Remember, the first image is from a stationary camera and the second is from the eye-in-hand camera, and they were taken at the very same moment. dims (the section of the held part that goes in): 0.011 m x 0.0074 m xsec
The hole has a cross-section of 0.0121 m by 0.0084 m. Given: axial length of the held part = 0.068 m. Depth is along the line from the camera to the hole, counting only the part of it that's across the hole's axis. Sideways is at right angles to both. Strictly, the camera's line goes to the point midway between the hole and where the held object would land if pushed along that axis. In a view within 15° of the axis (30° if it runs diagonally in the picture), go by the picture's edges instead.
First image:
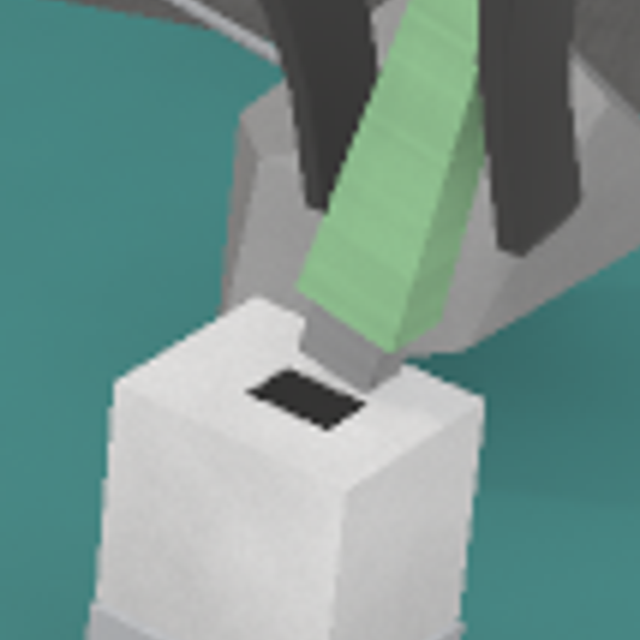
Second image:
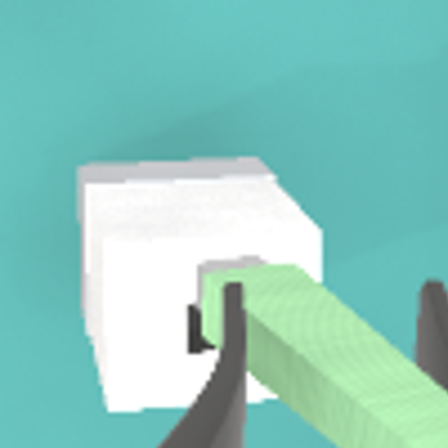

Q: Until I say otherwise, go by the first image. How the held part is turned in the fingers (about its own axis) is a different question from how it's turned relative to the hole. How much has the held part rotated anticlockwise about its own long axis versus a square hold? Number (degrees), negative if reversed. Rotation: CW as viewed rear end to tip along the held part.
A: -1.2
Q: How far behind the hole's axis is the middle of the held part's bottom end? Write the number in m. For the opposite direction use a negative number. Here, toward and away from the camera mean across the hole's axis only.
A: 0.0077
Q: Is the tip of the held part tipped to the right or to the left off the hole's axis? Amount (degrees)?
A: left, 9.6 deg
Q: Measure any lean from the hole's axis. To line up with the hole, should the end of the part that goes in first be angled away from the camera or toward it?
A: toward
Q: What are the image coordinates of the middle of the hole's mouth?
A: [307, 398]
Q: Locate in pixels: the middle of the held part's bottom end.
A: [348, 362]
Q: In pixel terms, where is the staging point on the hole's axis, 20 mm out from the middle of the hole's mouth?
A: [321, 261]
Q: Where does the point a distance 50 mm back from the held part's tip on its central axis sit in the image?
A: [452, 51]
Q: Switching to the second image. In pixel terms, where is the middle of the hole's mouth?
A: [224, 326]
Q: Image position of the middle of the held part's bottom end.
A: [224, 278]
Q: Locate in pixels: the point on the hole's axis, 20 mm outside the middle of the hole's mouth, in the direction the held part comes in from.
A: [249, 376]
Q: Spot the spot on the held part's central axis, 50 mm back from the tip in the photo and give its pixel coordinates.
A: [379, 407]
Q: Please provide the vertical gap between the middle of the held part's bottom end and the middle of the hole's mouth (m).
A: 0.0012 m
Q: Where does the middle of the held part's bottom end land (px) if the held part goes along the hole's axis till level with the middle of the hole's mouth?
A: [222, 276]
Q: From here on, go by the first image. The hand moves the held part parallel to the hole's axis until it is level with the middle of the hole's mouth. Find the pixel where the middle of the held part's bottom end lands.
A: [347, 371]
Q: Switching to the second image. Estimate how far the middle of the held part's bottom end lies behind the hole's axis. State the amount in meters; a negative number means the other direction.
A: -0.0081
